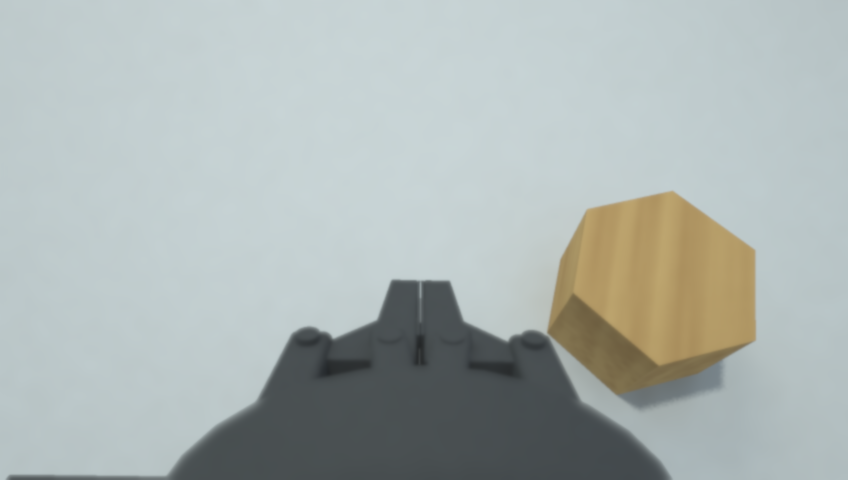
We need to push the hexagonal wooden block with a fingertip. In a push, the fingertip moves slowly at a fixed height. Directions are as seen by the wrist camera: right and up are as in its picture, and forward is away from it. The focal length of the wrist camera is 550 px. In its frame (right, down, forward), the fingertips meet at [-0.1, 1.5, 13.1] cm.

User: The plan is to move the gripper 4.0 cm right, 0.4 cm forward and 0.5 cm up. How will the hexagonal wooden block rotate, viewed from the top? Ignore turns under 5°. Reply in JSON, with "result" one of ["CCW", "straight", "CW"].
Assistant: {"result": "straight"}
